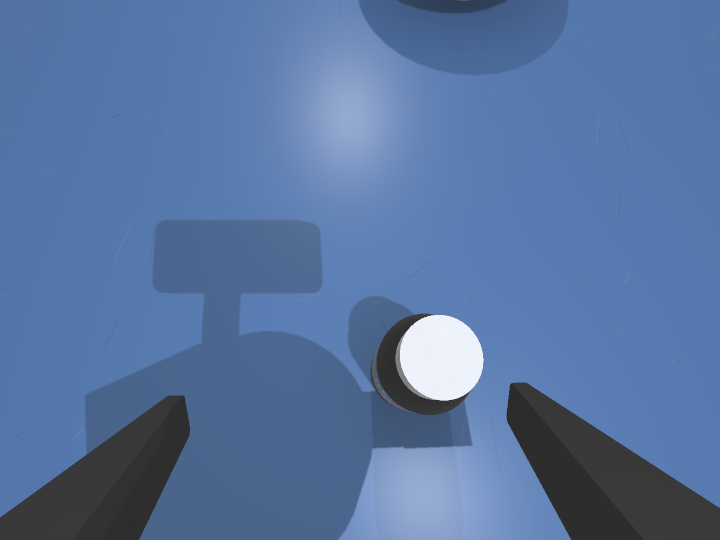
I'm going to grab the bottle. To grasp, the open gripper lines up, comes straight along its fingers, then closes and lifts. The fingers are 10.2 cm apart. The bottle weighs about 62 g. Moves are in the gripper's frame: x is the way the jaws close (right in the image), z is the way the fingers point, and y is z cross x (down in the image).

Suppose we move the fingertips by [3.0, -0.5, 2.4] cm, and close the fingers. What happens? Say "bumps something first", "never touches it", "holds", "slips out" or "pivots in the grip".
holds
